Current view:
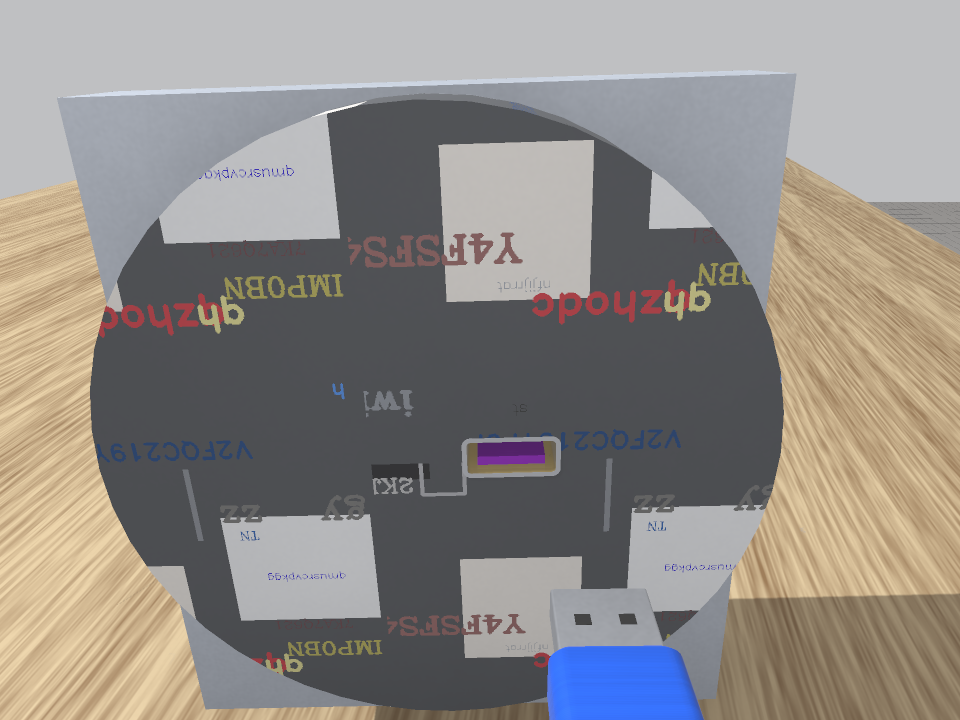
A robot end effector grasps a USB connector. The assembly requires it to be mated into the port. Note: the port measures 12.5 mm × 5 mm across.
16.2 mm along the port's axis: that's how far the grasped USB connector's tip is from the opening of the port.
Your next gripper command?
Move the USB connector 8.5 mm left and 12.9 mm towards the camera. Then push it straight in.

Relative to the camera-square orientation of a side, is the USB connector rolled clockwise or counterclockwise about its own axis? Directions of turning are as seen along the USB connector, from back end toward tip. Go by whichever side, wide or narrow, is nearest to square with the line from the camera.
clockwise

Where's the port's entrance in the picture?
[511, 457]

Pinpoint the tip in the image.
[597, 602]

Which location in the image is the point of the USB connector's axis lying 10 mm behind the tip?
[610, 661]

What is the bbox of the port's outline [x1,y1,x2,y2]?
[466, 440, 556, 473]

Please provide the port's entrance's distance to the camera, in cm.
10.3 cm

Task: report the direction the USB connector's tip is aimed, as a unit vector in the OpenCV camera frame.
[0.00, -0.37, 0.93]

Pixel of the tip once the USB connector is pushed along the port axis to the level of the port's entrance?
[581, 525]

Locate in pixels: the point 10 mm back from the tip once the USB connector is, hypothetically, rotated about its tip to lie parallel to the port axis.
[610, 663]
